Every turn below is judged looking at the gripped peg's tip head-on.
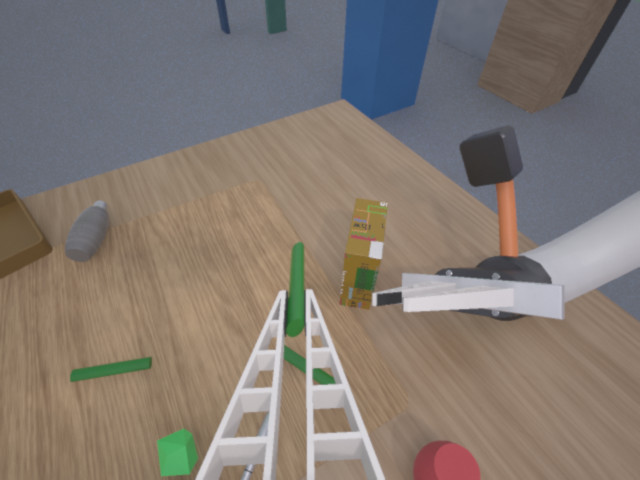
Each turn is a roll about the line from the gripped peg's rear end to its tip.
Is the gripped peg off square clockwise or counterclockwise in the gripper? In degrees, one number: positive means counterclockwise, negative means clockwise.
+27

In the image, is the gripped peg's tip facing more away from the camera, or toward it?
Away
